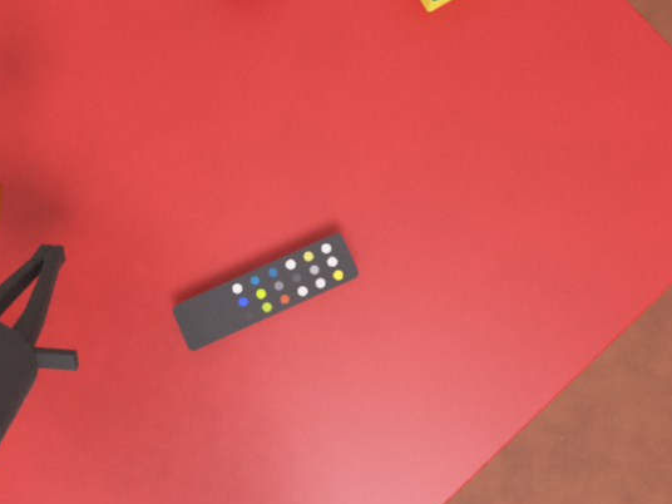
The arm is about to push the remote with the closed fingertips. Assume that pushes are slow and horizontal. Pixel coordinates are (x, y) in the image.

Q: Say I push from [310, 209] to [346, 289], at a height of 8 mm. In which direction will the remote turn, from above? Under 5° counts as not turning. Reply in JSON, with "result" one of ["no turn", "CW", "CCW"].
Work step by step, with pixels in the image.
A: In the image, it goes mostly down.
The center of mass is at [266, 291].
The push's line passes right of the center of mass.
Pushing down, right of the center of mass, turns it clockwise.
Answer: {"result": "CW"}
